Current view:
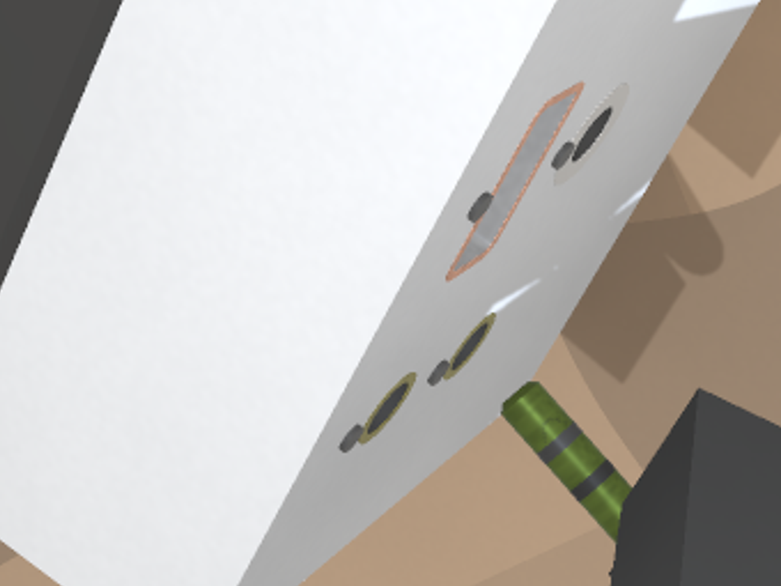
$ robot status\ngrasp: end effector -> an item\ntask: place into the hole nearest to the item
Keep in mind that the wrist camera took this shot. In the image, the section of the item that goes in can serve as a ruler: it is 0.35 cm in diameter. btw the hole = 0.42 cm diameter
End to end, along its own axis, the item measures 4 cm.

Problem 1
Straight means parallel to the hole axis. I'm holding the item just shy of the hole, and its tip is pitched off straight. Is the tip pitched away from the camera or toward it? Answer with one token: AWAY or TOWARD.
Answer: TOWARD

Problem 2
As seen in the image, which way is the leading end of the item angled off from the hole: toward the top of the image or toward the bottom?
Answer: top

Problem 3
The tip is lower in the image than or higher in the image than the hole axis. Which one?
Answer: Lower

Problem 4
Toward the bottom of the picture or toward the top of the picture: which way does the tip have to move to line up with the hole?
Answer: Up
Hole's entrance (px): [469, 346]
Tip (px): [515, 392]
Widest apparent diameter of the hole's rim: 60 px
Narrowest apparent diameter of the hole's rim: 11 px
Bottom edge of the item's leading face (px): [501, 404]
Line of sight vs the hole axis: 79 deg
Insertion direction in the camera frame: [-0.81, -0.59, 0.05]
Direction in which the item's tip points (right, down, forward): [-0.65, -0.75, -0.10]
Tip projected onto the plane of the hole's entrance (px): [462, 354]
